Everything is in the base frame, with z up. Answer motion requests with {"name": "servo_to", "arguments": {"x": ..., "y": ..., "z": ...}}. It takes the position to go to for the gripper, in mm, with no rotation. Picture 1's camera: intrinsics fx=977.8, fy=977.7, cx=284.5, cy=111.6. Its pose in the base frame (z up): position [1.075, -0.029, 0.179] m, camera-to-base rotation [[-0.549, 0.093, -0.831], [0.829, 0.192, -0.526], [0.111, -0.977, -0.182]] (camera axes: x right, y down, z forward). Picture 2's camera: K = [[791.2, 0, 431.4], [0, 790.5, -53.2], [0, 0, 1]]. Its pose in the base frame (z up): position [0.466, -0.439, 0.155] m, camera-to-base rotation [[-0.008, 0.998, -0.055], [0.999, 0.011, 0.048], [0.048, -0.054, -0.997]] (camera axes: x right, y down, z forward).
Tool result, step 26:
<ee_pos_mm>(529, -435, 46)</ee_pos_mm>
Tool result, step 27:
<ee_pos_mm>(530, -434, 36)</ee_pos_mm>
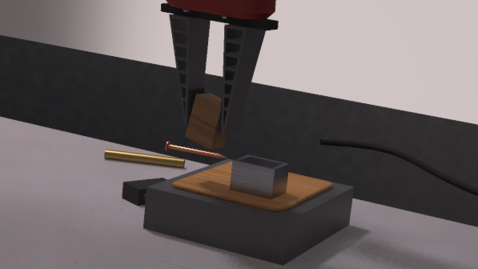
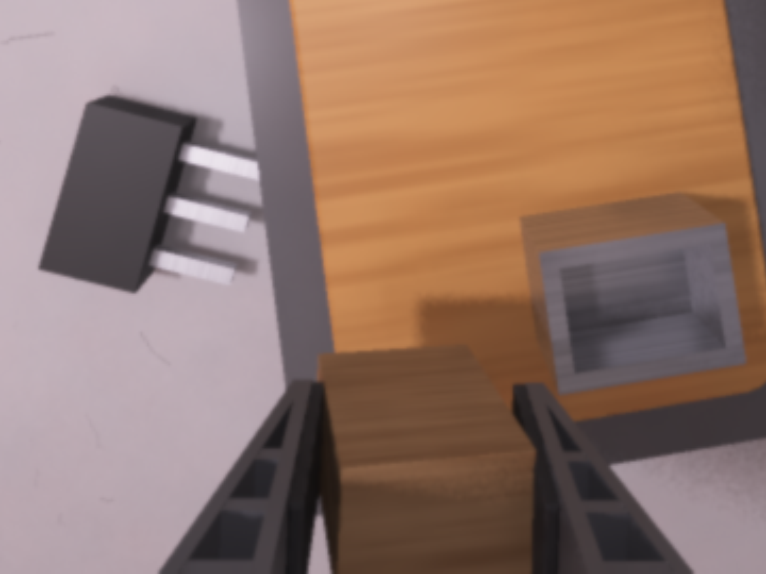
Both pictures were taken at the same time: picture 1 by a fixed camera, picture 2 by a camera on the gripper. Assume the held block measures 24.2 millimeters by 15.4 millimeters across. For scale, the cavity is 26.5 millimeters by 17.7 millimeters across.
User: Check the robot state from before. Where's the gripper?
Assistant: (530, -434, 36)

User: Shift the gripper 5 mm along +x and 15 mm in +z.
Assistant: {"name": "servo_to", "arguments": {"x": 535, "y": -434, "z": 51}}

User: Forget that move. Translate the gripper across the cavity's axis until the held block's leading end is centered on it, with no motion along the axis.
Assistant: {"name": "servo_to", "arguments": {"x": 519, "y": -391, "z": 36}}
